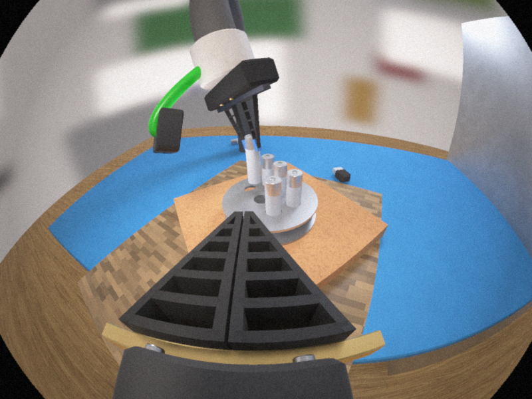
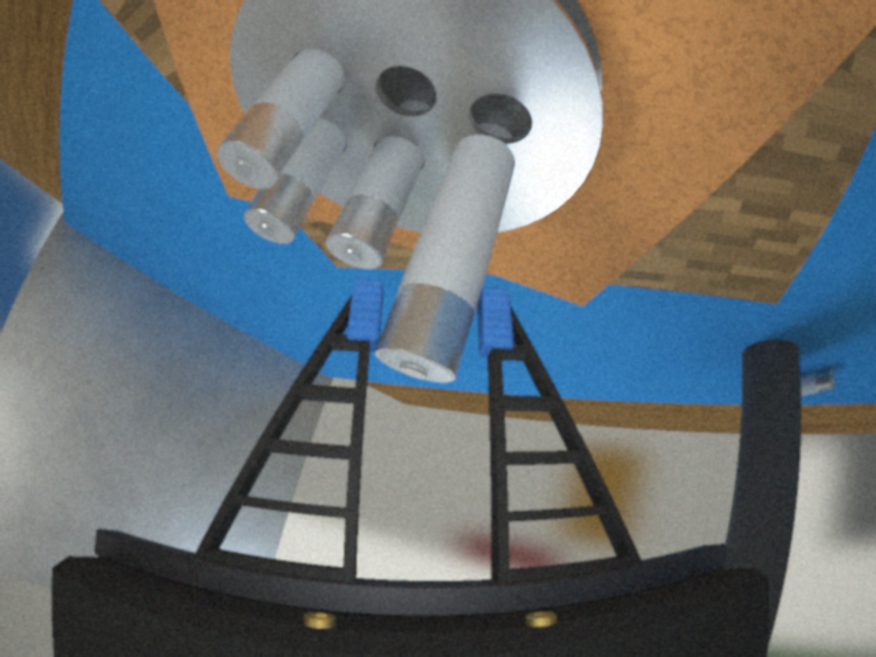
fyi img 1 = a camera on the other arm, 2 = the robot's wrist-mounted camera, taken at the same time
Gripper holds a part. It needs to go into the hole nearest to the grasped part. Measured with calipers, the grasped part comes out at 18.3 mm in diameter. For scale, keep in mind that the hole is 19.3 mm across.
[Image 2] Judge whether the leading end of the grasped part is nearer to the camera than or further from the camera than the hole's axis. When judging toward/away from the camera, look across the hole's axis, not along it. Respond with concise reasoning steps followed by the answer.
Image 2: tip at (485, 158), hole at (500, 120)
Image 1: tip at (254, 181), hole at (250, 189)
Let g be the gap along the axis, d the offset away from image 2's camera, and s the offset to the right in image 2
s ≈ -1.0 mm
In image 2 it looks 12.2 mm out along the axis: 0.62 g + 0.78 d + 0.01 s = 12.2
In image 1 it looks 6.6 mm across the axis (right is positive): 0.9 d - 0.44 s = 6.6
Solving: g = 11.1 mm, d = 6.8 mm
=> Further

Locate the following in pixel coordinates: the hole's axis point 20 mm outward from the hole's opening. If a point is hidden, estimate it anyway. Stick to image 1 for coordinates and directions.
(249, 176)

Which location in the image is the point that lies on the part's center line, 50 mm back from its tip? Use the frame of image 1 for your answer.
(252, 147)

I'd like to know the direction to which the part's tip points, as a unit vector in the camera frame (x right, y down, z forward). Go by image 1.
[0.02, 0.82, 0.58]

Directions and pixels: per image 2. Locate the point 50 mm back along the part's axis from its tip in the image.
(434, 306)

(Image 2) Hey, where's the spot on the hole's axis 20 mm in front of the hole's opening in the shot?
(487, 164)

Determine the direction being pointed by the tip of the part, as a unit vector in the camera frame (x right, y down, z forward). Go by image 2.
[0.29, -0.89, 0.36]

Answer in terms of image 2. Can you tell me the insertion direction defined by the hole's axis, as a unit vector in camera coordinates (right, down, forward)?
[0.27, -0.89, 0.36]

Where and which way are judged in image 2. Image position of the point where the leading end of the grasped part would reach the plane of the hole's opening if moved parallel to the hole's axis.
(492, 135)

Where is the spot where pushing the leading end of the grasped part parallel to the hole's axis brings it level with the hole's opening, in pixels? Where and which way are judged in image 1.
(255, 187)
